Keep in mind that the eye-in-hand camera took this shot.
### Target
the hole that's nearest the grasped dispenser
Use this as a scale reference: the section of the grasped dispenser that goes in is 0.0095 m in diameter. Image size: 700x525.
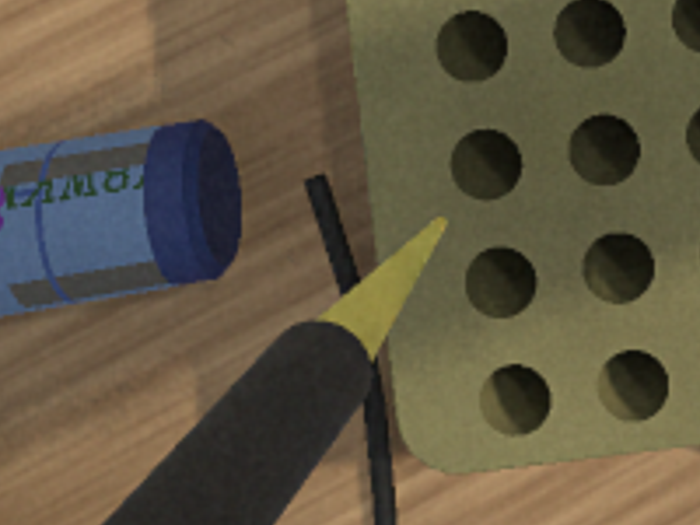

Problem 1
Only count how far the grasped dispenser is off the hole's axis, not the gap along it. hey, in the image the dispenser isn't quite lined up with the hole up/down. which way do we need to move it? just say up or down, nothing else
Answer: up
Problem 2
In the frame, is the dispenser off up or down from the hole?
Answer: down
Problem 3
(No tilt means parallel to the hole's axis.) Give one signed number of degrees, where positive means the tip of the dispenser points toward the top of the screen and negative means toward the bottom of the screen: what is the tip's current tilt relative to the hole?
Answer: 6
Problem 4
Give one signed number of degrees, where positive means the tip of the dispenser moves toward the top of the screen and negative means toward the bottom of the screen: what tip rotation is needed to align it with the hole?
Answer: -6
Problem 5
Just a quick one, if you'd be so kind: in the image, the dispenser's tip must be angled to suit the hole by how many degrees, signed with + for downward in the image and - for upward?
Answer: +6°
